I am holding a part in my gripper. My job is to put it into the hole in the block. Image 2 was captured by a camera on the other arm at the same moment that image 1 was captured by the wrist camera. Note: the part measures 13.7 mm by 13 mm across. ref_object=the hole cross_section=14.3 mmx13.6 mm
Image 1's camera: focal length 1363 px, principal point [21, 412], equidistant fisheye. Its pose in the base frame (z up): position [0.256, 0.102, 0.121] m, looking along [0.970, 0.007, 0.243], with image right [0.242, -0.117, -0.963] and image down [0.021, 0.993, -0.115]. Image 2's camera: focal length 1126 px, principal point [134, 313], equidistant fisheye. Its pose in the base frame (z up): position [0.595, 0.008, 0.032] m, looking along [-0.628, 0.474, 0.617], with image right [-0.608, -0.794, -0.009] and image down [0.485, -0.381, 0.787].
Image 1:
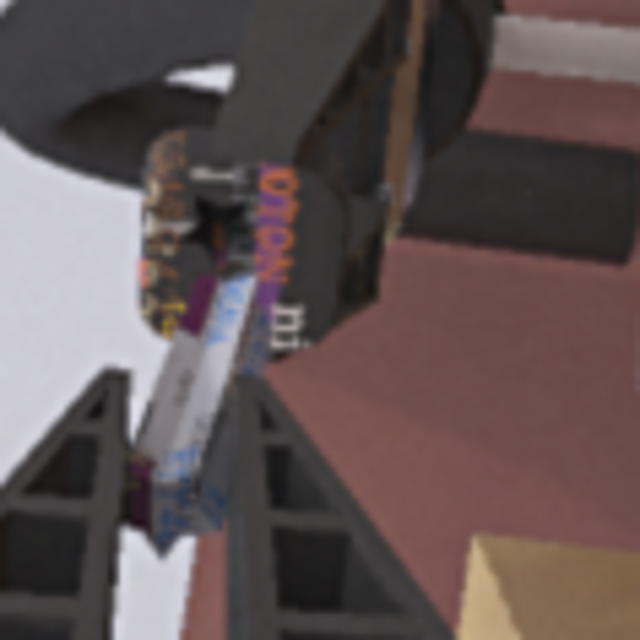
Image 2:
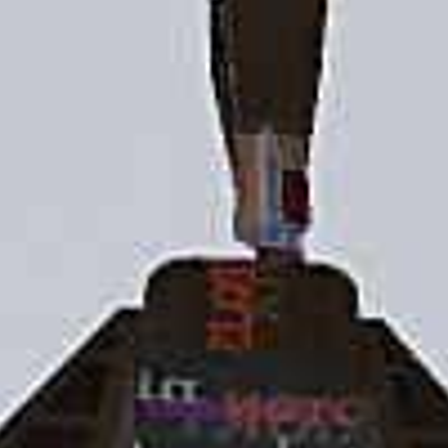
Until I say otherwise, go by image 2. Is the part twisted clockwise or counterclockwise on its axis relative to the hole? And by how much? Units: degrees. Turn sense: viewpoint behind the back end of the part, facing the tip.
counterclockwise, 5°
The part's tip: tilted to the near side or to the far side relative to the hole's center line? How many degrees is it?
near side, 9°
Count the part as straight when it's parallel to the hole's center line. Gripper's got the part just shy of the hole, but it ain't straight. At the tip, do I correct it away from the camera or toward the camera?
Away
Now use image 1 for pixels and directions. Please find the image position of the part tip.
[228, 307]
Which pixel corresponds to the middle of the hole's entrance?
[220, 230]
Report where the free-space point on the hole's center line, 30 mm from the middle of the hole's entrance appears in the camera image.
[224, 316]
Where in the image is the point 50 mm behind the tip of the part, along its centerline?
[163, 504]
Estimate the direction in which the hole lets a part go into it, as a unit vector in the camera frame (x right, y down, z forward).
[0.11, -0.53, 0.84]
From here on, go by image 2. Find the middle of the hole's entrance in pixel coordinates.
[284, 349]
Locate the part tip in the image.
[274, 242]
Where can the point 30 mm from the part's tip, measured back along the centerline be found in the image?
[272, 156]
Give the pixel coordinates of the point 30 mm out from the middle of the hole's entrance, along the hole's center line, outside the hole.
[283, 222]
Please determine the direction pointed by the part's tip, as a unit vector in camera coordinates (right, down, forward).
[-0.09, 0.61, -0.79]
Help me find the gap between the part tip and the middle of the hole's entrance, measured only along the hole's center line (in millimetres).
23.9 mm
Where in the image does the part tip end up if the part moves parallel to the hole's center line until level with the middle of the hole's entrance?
[274, 345]
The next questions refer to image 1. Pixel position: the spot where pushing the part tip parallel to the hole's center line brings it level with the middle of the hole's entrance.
[225, 239]
